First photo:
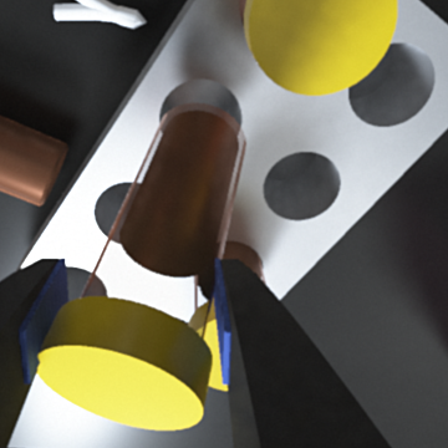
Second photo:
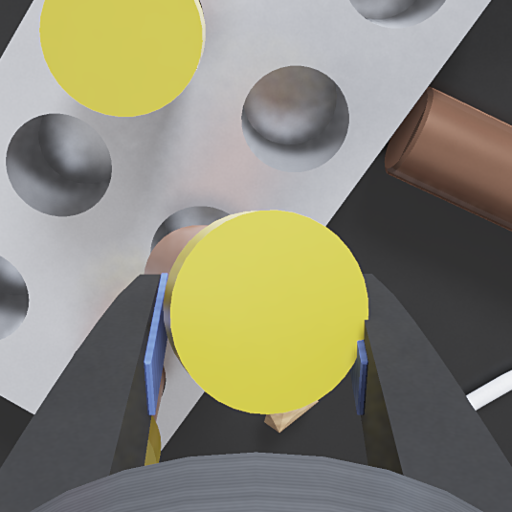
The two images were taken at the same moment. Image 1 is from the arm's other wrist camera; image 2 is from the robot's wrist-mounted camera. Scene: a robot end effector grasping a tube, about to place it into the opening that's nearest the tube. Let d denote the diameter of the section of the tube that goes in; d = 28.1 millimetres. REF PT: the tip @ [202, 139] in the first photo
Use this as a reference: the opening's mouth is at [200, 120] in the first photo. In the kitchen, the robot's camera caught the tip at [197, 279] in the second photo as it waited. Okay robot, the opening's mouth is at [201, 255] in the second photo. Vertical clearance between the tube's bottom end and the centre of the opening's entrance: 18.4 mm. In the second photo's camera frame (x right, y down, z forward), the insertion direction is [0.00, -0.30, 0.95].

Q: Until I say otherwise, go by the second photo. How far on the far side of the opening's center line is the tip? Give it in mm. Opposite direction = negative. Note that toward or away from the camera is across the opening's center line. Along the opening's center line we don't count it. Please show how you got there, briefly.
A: The second photo: tip at [197, 279], opening at [201, 255]
The first photo: tip at [202, 139], opening at [200, 120]
Let g be the gap along the axis, d the offset away from the second photo's camera, and s the offset to the right in the second photo
s ≈ 0.0 mm
In the second photo it looks 6.3 mm out along the axis: 0.34 g + 0.94 d = 6.3
In the first photo it looks 5.9 mm out along the axis: 0.32 g - 0.91 d - 0.27 s = 5.9
Solving: g = 18.5 mm, d = 0.0 mm
Answer: 0.0

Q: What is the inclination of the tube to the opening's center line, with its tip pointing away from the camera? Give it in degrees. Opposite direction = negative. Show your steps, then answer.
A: Tip at [197, 279]
50 mm back along its center line: [235, 295]
If it were straight, that would be at [180, 369]
The difference has a component of 74.4 px toward the camera
At about 4.52 px/mm, that's 74.4 / 4.52 = 16.5 mm
Its back end leans asin(16.5 / 50) = 19° that way, so its tip points away from the camera
Answer: +19
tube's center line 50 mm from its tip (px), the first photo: [159, 265]
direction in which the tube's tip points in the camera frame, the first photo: [0.22, -0.67, 0.71]
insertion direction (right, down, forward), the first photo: [0.00, -0.44, 0.90]
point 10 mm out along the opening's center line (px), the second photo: [199, 267]
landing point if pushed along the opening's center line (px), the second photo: [201, 255]
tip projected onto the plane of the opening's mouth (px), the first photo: [200, 120]

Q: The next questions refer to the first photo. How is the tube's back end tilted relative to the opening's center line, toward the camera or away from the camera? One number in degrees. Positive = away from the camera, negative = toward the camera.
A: +16
